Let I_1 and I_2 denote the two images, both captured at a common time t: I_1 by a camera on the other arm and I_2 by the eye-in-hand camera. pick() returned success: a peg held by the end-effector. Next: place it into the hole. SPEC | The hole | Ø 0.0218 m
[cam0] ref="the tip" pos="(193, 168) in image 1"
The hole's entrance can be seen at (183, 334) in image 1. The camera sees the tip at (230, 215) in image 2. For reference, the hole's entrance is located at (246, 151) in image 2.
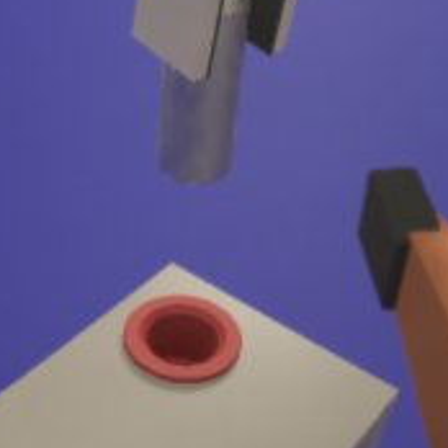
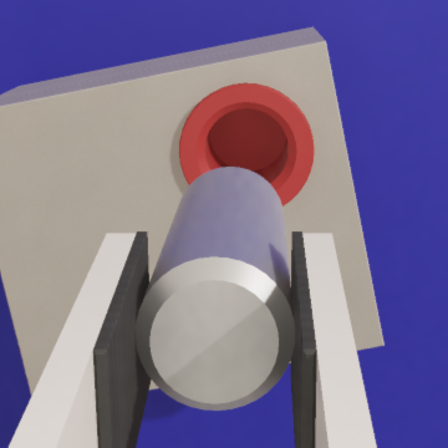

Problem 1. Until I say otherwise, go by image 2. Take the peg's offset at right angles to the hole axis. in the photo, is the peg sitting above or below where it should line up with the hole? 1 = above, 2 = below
1
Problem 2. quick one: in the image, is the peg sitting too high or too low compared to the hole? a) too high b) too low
a
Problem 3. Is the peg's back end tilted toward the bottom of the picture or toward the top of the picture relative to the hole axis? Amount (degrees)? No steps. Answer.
1° up
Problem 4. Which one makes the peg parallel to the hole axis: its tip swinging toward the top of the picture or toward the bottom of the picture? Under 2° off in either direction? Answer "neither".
neither
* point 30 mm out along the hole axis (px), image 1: (193, 256)
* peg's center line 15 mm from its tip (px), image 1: (198, 117)
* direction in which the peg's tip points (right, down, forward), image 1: [-0.03, 0.84, 0.54]
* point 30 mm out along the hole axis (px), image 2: (243, 184)
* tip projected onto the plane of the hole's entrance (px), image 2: (240, 142)
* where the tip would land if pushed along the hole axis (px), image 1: (173, 332)
